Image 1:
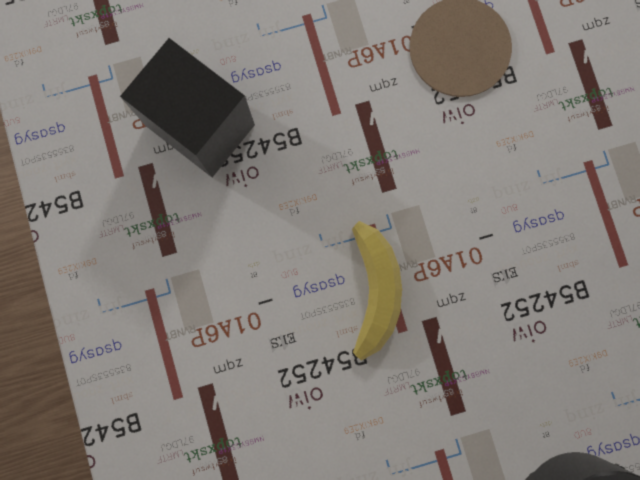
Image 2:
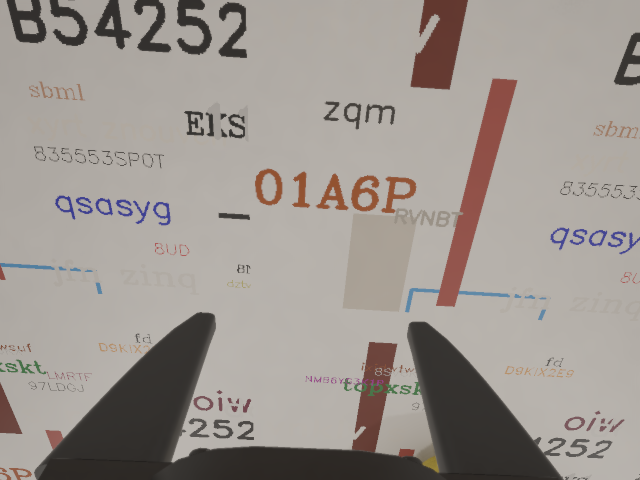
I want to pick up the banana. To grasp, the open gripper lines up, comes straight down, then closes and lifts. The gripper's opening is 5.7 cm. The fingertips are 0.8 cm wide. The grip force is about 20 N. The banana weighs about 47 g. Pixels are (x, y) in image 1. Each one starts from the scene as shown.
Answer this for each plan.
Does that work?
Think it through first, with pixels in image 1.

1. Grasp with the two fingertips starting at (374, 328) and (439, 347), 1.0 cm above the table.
Way in: a finger hits the banana at (375, 323).
Answer: No

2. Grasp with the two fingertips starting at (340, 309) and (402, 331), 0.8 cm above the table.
Way in: clear.
The fingers overlap it by 1.6 cm from their tips.
Width at the pads: 2.7 cm
Once gripped, the pads press on it head-on.
Weight: about 47 g
Center of mass: (378, 289), 3.0 cm horizontally from the middle of where it's gripped
The pads can hold that.
Answer: Yes

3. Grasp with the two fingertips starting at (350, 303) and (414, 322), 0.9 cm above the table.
Way in: clear.
The fingers overlap it by 1.5 cm from their tips.
Width at the pads: 2.7 cm
Once gripped, the pads press on it head-on.
Weight: about 47 g
Center of mass: (378, 289), 1.8 cm horizontally from the middle of where it's gripped
The pads can hold that.
Answer: Yes

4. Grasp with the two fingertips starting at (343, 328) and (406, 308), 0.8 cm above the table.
Way in: clear.
The fingers overlap it by 1.7 cm from their tips.
Width at the pads: 3.8 cm
Once gripped, the pads press on it about 15° from head-on.
Weight: about 47 g
Center of mass: (378, 289), 2.3 cm horizontally from the middle of where it's gripped
The pads can hold that.
Answer: Yes

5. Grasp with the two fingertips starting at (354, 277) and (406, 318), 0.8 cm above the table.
Way in: clear.
The fingers overlap it by 1.6 cm from their tips.
Width at the pads: 3.5 cm
Once gripped, the pads press on it about 10° from head-on.
Weight: about 47 g
Center of mass: (378, 289), 1.1 cm horizontally from the middle of where it's gripped
The pads can hold that.
Answer: Yes
